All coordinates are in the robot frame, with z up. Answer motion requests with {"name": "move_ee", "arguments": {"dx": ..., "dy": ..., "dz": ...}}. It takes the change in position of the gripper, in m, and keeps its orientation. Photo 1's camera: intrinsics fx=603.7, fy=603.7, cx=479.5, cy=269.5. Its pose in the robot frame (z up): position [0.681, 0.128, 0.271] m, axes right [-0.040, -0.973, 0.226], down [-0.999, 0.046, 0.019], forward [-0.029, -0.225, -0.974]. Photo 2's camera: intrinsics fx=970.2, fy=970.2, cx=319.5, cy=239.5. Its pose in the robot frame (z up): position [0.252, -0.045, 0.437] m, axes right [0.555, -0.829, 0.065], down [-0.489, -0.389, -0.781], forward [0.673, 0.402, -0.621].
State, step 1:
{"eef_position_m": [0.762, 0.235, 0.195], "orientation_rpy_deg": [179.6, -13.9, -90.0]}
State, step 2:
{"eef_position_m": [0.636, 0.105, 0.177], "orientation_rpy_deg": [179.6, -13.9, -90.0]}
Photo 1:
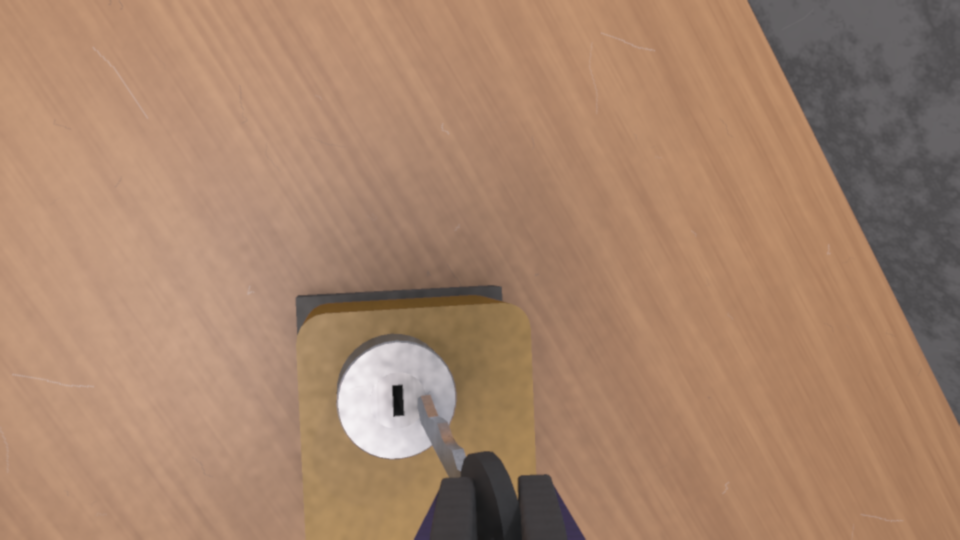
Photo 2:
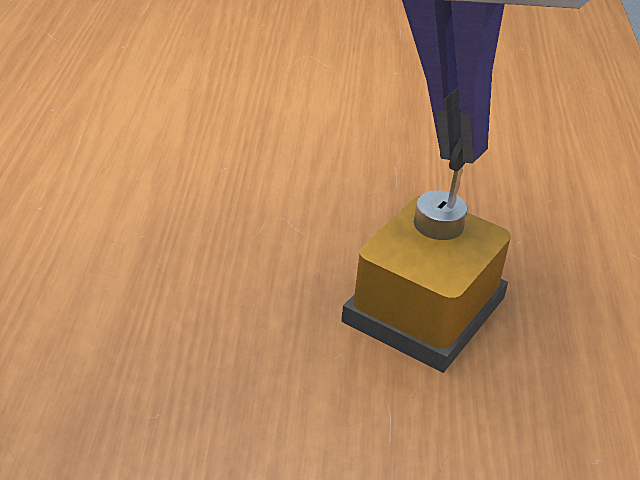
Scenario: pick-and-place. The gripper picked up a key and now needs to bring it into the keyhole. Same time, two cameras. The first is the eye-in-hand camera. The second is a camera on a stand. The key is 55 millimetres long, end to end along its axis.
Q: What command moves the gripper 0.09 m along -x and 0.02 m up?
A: {"name": "move_ee", "arguments": {"dx": -0.090, "dy": 0.000, "dz": 0.020}}
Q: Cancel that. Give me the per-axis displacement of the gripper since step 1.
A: [-0.126, -0.130, -0.018]
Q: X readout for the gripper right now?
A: 0.636
